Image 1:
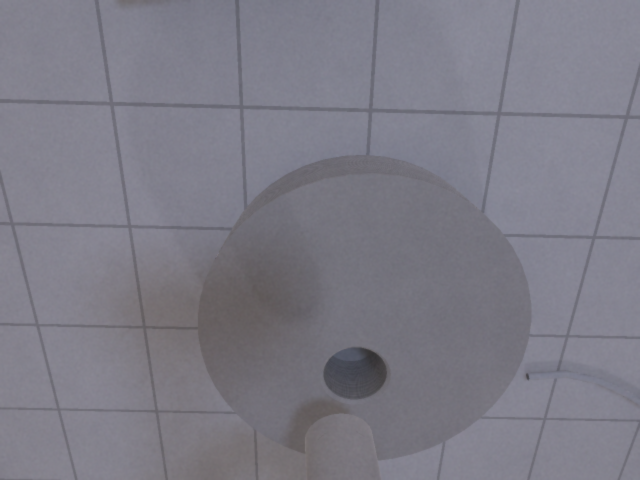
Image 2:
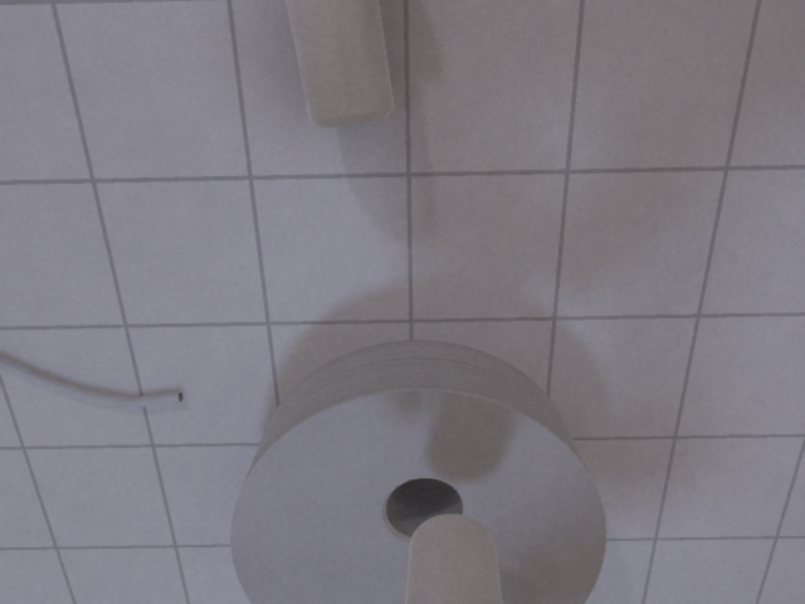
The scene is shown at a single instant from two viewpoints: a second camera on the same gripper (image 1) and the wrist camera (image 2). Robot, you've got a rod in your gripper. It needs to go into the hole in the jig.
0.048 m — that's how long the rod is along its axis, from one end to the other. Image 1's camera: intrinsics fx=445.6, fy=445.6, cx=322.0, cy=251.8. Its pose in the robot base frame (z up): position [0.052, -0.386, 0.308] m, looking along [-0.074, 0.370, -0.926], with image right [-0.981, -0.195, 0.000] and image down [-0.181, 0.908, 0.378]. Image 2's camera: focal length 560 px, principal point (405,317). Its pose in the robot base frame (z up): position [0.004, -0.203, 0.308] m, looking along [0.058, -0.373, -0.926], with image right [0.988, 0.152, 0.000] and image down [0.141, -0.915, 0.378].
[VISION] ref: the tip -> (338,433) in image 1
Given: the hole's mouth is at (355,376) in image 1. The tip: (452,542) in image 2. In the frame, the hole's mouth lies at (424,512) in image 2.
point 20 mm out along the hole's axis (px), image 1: (360,423)
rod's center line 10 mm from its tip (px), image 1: (341,463)
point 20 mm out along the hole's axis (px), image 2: (427,575)
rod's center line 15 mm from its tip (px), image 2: (453,596)
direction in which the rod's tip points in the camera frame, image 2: [0.07, -0.34, 0.94]
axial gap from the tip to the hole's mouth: 17 mm
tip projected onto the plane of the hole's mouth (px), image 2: (447,491)
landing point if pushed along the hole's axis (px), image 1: (336,392)
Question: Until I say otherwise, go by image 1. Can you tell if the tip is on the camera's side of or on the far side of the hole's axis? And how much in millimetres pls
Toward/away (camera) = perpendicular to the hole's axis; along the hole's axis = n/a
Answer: far side, 6 mm
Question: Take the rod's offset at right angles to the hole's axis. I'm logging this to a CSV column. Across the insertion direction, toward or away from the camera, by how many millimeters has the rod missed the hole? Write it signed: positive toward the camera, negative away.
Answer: -6
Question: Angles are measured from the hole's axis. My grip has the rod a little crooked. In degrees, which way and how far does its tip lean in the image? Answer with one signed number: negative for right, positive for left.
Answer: 3.4°
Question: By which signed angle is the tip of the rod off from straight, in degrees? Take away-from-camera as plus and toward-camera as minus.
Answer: -2.9°
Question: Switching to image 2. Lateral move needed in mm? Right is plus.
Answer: -6 mm
